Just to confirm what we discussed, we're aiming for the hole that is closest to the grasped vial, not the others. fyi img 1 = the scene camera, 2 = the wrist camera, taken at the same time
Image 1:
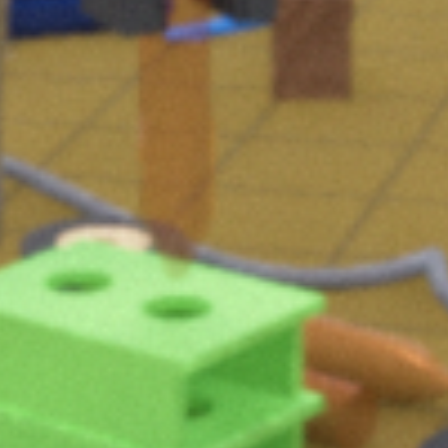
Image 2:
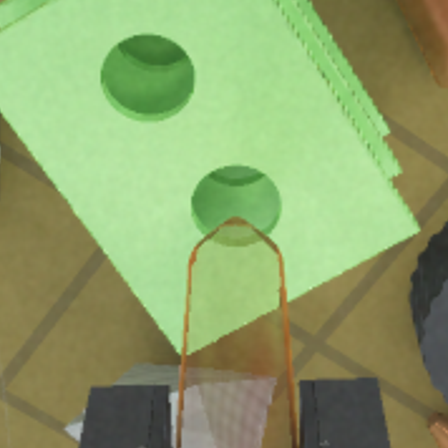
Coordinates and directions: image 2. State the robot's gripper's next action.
It's lined up and straight, so push it straight in.
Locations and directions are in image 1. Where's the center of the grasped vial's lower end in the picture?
[176, 277]
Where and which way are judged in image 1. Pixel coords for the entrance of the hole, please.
[177, 307]
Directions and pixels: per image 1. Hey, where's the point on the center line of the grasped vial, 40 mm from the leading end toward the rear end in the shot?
[174, 55]
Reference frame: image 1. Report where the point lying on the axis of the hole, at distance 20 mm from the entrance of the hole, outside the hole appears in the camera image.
[176, 199]
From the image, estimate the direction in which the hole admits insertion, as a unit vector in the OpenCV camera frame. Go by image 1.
[0.02, 0.90, 0.43]
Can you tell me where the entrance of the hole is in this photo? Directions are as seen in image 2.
[236, 206]
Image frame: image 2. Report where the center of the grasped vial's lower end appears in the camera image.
[236, 226]
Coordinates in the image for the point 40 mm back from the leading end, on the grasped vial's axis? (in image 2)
[236, 413]
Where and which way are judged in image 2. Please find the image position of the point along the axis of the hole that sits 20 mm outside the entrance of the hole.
[235, 282]
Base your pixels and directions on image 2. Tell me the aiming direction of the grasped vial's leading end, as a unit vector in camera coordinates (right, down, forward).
[-0.02, -0.30, 0.95]
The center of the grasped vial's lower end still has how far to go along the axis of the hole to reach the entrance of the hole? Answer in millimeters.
6 mm
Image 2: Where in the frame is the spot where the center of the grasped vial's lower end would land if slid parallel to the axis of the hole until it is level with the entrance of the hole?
[236, 206]
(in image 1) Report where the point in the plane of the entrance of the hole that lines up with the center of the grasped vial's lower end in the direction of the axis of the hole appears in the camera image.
[177, 307]
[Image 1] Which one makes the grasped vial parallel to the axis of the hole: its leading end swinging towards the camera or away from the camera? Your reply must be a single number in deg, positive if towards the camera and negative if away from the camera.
0
